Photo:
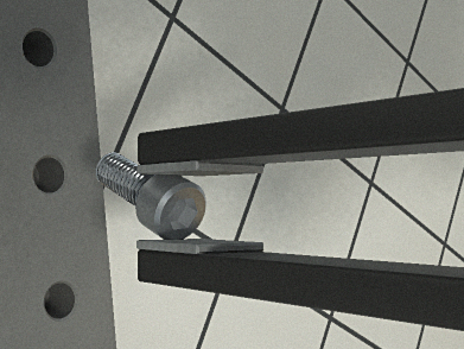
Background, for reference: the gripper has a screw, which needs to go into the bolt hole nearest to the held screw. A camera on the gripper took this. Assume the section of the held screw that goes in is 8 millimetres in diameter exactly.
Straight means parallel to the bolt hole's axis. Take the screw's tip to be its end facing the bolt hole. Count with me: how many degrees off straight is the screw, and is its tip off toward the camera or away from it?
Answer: 3 degrees, away from the camera.
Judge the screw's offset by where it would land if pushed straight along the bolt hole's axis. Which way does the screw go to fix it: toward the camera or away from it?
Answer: Toward the camera, 1 mm.
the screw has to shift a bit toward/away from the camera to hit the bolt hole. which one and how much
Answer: toward, 1 mm
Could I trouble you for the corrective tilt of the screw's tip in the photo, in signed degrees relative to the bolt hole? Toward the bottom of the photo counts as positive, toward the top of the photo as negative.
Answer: +21°
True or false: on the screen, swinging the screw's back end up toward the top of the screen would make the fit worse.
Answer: False
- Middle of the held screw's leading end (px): (109, 168)
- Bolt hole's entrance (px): (50, 175)
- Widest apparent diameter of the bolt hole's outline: 36 px
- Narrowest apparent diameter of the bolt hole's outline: 31 px
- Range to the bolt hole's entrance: 17.6 cm
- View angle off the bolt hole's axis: 31°
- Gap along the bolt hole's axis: 0.025 m
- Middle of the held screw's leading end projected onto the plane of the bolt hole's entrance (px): (52, 172)
